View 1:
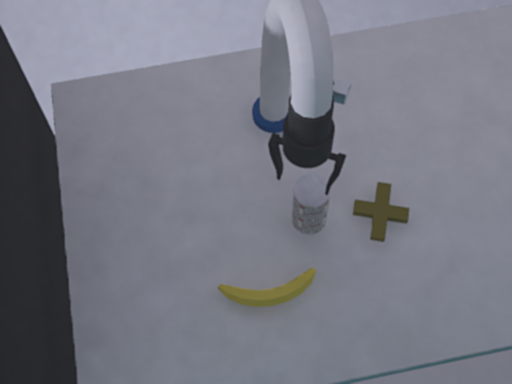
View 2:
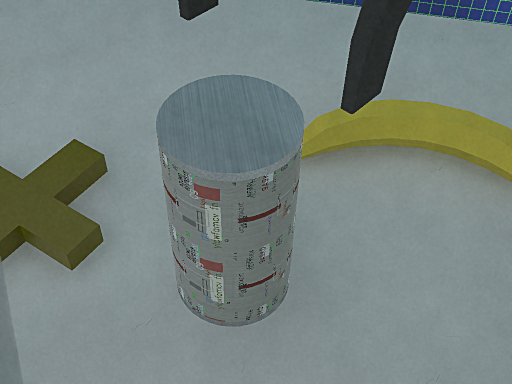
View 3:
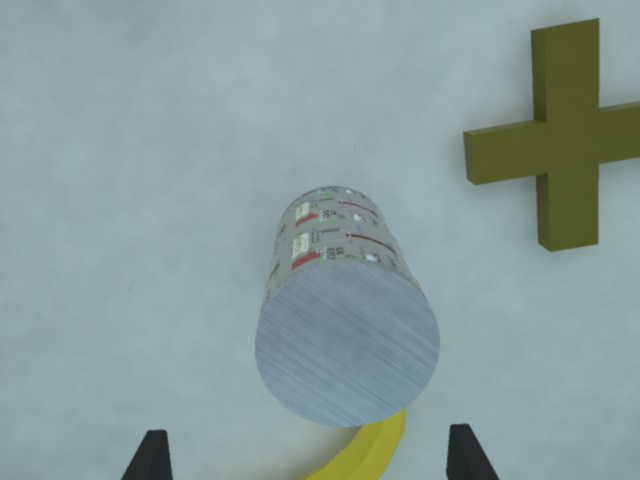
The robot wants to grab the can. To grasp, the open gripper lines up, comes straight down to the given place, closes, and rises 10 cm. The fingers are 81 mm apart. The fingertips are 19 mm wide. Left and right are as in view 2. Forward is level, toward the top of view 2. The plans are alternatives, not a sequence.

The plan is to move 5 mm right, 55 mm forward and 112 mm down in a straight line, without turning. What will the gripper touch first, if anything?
Nothing

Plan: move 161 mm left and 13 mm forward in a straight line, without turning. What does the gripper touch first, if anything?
Nothing

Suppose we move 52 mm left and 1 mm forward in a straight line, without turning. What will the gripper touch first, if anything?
Nothing
